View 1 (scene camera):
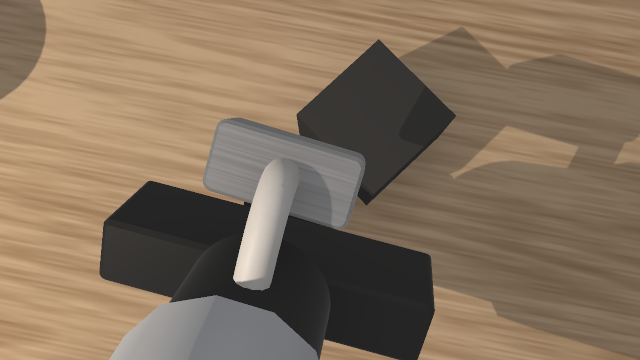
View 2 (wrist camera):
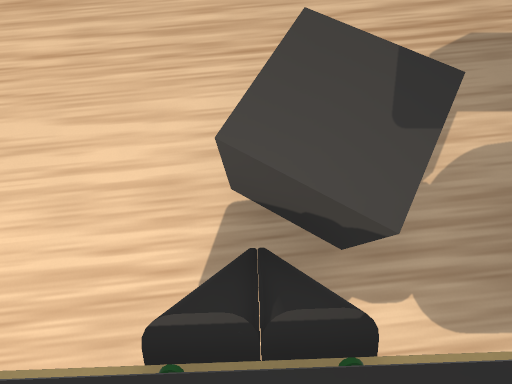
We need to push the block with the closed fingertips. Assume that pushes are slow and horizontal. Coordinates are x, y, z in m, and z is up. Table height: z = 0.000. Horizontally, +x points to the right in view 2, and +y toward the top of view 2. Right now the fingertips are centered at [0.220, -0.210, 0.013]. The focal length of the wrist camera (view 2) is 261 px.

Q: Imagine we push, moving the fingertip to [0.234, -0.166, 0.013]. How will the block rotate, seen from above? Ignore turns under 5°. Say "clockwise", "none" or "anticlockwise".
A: clockwise
